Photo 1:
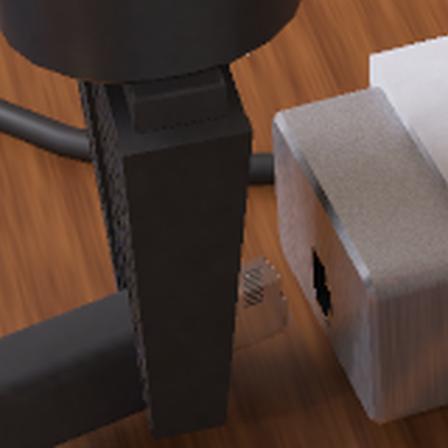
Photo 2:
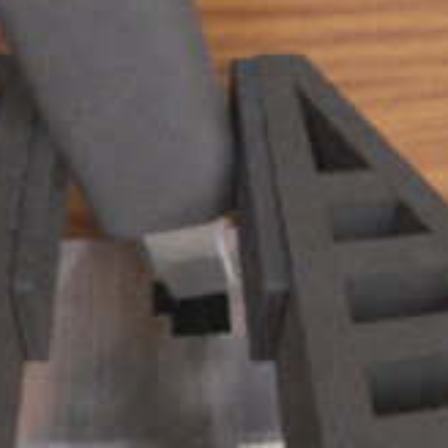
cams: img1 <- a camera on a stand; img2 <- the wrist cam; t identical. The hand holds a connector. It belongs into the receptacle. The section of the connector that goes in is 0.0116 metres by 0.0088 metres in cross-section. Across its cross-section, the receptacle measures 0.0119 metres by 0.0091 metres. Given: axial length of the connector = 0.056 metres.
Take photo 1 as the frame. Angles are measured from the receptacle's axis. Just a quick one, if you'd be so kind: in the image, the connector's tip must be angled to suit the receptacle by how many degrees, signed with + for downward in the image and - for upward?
+6°
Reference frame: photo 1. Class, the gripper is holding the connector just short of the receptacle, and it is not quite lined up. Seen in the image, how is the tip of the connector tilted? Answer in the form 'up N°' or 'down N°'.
up 6°
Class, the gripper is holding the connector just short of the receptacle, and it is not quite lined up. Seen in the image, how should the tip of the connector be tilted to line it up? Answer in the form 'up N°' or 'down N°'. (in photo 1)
down 6°
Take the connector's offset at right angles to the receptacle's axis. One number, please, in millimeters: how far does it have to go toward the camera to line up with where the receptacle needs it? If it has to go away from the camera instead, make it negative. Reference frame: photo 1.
+1 mm
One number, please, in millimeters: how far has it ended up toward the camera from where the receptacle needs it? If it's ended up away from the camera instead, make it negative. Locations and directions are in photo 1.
-1 mm
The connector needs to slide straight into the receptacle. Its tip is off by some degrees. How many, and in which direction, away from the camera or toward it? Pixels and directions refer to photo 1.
7 degrees, away from the camera.
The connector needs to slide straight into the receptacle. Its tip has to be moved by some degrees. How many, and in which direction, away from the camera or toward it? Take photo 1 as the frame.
7 degrees, toward the camera.
